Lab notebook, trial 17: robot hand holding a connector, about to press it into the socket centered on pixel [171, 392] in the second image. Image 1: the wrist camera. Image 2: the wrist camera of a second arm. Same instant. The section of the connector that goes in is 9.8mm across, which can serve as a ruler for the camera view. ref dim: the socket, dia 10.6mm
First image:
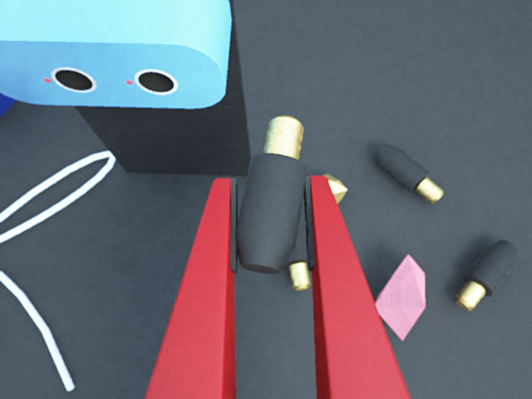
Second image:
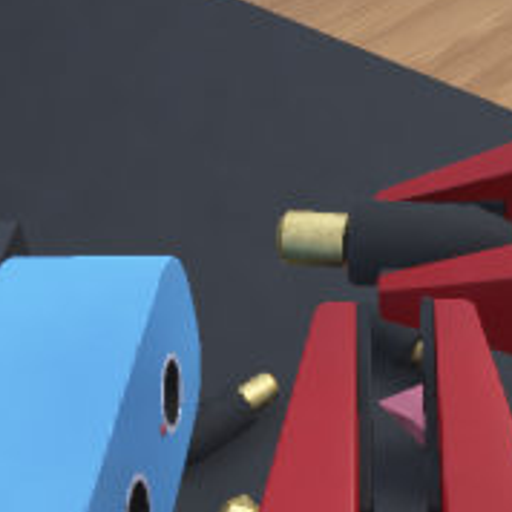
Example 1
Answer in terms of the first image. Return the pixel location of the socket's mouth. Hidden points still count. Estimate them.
(156, 82)
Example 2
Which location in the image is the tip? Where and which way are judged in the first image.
(287, 122)
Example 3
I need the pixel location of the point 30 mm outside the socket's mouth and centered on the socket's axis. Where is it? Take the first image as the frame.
(142, 174)
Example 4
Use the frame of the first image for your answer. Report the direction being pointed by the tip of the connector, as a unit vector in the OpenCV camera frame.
[0.17, -0.92, 0.34]
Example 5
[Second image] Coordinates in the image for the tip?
(281, 236)
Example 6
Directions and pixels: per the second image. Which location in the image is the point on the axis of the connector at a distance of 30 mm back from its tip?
(442, 248)
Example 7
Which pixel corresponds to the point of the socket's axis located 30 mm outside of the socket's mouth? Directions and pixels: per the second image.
(362, 391)
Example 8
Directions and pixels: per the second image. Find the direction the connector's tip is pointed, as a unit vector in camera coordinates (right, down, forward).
[-0.99, -0.08, 0.15]
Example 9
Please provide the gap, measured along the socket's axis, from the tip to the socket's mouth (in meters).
0.0131 m
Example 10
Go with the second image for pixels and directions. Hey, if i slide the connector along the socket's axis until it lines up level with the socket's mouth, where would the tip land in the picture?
(210, 237)
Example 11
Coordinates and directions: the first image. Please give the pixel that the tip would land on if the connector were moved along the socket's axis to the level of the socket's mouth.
(288, 83)
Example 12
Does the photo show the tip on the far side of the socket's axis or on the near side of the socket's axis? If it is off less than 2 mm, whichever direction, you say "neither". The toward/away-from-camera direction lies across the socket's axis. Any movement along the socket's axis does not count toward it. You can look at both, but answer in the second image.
far side
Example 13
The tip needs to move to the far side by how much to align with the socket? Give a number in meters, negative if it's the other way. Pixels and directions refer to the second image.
-0.0294
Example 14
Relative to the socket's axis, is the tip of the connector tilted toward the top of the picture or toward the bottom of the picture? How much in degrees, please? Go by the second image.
up, 5°
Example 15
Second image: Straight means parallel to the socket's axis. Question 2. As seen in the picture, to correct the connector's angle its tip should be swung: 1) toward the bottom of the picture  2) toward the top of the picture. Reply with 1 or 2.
1
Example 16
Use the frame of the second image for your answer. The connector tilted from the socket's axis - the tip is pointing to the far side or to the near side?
far side
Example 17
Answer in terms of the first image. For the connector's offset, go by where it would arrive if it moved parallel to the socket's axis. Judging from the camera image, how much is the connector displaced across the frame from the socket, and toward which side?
38.6 mm toward the right
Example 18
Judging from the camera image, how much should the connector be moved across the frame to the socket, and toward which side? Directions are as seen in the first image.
38.6 mm toward the left
